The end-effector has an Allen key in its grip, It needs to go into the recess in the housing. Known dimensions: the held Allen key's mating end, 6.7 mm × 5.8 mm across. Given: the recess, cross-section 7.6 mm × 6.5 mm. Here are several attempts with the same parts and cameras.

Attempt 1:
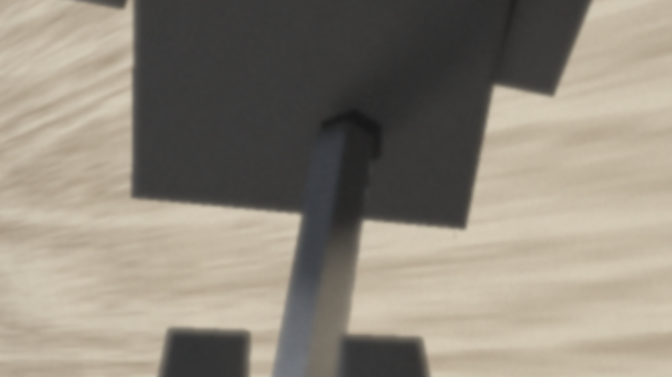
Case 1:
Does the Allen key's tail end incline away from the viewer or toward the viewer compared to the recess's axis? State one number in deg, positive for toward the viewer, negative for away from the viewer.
-2
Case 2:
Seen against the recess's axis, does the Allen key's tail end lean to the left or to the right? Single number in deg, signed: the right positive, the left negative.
-3
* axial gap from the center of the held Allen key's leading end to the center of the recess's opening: 3 mm

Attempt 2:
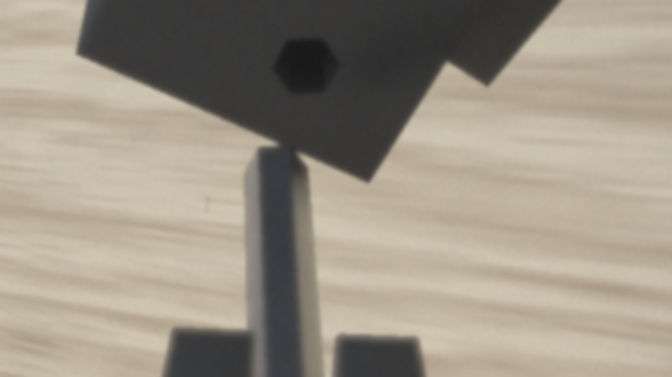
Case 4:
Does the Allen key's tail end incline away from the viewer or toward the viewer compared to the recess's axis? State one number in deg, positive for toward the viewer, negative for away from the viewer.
1
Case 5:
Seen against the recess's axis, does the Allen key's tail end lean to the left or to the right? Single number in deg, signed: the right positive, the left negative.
2
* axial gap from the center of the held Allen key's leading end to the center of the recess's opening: 15 mm

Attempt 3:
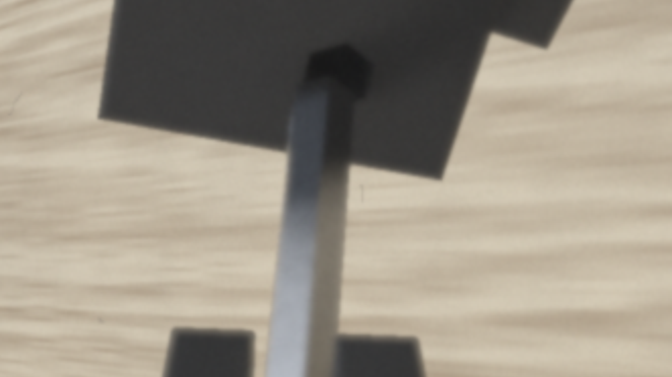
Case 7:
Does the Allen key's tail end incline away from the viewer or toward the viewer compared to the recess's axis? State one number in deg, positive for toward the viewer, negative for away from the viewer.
-9
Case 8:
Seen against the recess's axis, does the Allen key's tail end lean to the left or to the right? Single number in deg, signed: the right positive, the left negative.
-3
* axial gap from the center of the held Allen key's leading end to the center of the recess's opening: 2 mm

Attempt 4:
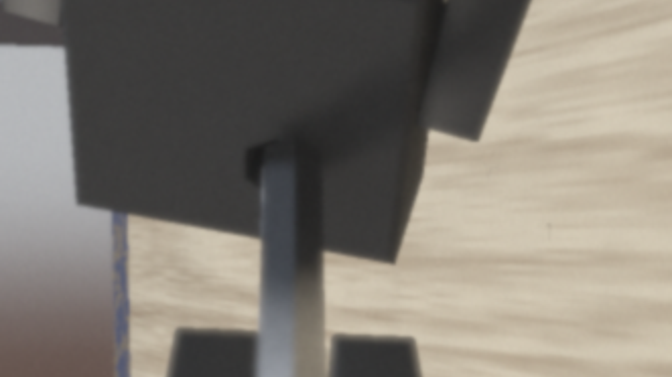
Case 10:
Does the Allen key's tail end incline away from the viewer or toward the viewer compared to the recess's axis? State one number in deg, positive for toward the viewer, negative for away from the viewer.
8
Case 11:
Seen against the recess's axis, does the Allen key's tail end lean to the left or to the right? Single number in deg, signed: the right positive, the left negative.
12
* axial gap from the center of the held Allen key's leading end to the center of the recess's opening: 1 mm

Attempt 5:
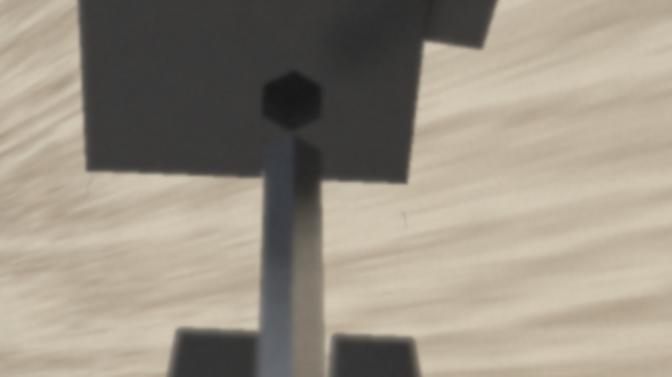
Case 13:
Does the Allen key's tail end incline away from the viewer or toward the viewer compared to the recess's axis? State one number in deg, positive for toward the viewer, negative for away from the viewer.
0
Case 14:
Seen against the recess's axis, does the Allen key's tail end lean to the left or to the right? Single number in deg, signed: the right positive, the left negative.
0
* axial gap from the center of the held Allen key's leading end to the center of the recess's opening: 12 mm

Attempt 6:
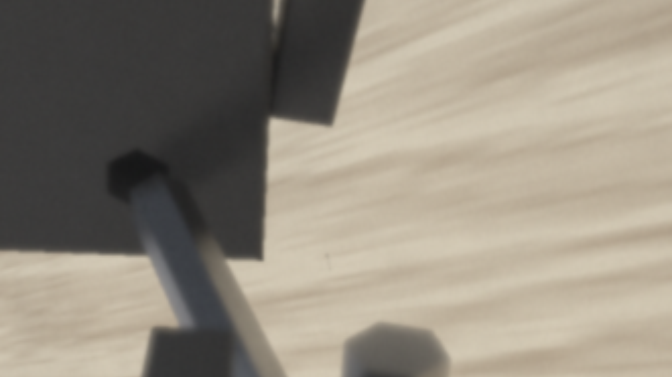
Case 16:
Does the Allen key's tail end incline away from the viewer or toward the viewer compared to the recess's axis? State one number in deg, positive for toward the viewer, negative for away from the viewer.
8
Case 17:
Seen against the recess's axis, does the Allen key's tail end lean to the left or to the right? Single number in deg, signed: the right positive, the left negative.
16
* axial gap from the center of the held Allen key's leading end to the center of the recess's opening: 3 mm

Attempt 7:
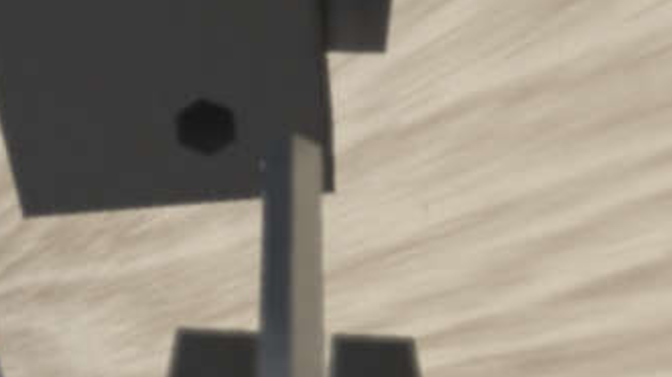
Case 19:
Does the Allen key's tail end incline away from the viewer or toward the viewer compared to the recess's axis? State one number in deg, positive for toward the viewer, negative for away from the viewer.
0
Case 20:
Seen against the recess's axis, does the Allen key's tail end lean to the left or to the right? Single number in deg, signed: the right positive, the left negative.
0
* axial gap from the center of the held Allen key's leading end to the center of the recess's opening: 12 mm

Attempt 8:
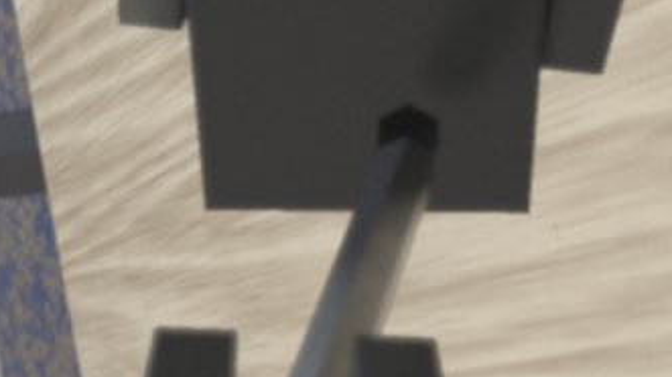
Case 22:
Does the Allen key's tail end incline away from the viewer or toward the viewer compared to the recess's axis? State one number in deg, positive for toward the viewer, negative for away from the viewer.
0
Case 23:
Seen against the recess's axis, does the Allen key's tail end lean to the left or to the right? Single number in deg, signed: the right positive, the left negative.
-10
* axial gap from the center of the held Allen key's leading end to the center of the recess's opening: 9 mm
